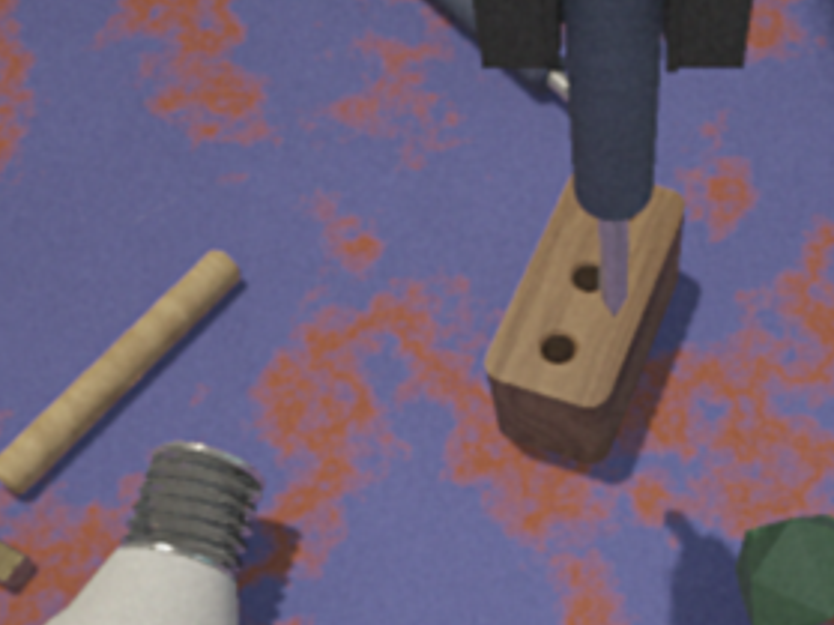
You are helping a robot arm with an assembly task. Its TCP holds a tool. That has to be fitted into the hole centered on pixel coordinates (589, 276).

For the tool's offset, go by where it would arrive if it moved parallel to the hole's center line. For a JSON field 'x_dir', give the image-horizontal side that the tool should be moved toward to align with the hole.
left
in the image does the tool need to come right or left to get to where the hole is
left
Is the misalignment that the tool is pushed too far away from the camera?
No
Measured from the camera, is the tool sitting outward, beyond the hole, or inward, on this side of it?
Inward
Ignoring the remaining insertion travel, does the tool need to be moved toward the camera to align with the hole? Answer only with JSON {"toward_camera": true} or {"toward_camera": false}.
{"toward_camera": false}
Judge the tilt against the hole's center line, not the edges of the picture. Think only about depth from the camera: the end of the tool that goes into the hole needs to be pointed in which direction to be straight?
Toward the camera
